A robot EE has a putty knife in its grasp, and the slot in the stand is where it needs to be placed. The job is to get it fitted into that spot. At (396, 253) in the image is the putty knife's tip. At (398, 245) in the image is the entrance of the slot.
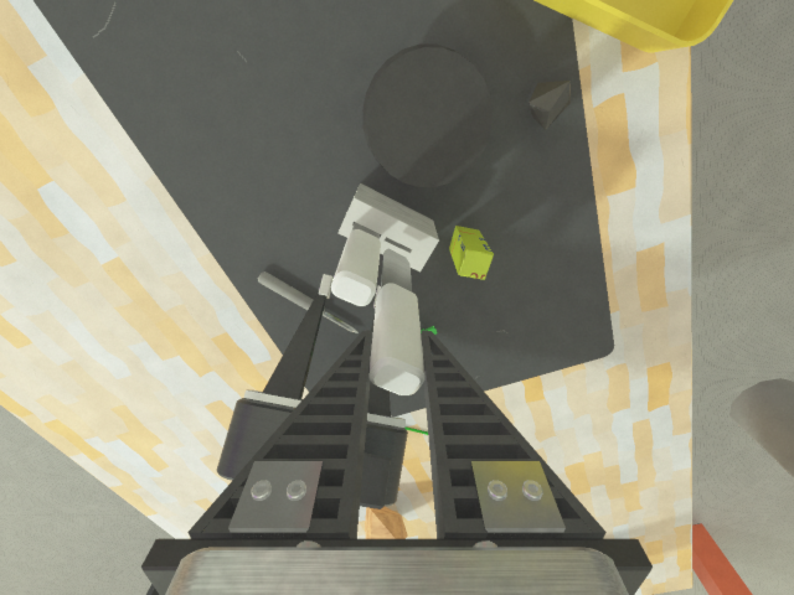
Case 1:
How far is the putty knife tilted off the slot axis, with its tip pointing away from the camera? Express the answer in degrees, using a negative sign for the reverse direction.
0

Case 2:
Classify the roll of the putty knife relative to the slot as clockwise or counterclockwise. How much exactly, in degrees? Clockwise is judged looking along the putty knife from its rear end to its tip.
clockwise, 2°
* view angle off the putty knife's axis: 22°

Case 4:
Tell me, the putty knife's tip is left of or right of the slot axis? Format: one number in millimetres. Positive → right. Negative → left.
-0.9

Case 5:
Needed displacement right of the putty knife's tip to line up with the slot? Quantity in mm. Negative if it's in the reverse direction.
0.9
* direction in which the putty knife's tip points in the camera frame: [0.00, -0.49, 0.87]

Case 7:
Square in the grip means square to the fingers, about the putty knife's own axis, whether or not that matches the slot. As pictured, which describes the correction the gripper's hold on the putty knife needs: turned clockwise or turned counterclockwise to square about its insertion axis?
It needs to be turned counterclockwise.

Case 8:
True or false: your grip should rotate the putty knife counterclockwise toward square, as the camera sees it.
True

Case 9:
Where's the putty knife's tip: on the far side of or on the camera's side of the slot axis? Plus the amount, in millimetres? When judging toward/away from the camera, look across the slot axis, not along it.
far side, 1.8 mm

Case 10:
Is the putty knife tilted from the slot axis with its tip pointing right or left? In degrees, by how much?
0°
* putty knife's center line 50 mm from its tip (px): (396, 289)
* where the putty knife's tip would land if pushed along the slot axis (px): (396, 247)
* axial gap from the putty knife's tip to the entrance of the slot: 9.6 mm
